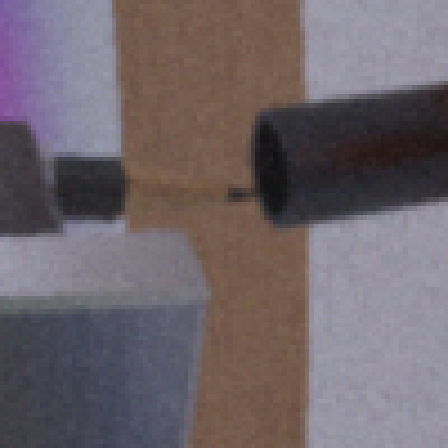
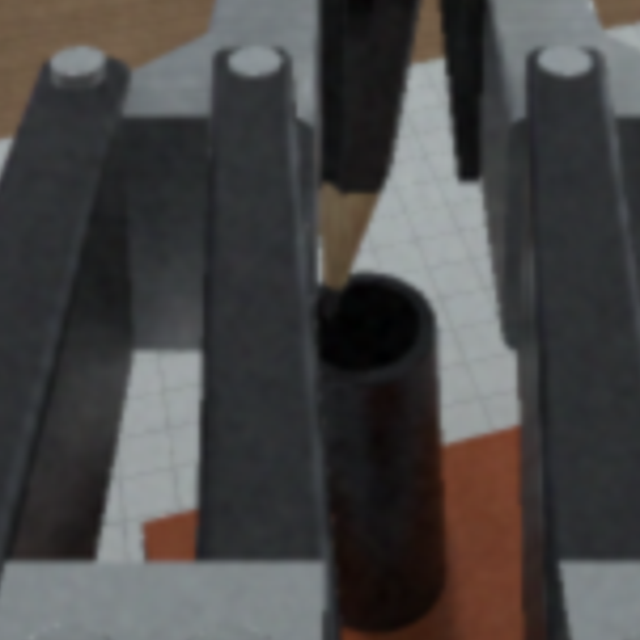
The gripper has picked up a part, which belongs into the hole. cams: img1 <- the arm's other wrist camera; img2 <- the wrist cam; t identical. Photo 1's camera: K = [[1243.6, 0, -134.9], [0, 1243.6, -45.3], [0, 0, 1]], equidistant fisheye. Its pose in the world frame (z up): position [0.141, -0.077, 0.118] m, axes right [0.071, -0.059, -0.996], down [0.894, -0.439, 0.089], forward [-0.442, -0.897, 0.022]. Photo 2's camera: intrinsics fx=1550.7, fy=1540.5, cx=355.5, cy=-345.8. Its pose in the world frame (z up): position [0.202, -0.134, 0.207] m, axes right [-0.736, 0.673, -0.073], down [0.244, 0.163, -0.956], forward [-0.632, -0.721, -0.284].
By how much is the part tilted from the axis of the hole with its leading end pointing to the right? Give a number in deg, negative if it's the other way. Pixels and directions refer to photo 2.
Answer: -10.6
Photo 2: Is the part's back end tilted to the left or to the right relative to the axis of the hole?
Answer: right
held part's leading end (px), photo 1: (257, 195)
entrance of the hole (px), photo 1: (270, 169)
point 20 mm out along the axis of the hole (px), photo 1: (156, 186)
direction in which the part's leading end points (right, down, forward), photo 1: [0.99, 0.09, 0.12]
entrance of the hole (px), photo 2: (361, 325)
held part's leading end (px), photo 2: (328, 315)
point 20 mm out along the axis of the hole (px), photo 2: (354, 208)
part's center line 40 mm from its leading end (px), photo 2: (369, 72)
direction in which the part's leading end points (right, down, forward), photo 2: [-0.13, 0.92, 0.36]
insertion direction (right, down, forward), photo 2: [0.05, 0.93, 0.37]
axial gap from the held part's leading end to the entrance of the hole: 2 mm
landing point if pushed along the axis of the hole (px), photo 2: (329, 327)
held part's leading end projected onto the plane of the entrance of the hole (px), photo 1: (269, 193)
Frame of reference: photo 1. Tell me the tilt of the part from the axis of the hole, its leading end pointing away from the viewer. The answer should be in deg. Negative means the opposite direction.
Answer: 5.2
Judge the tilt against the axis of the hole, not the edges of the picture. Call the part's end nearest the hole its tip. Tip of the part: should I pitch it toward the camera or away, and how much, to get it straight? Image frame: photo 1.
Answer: Toward, 5.2°
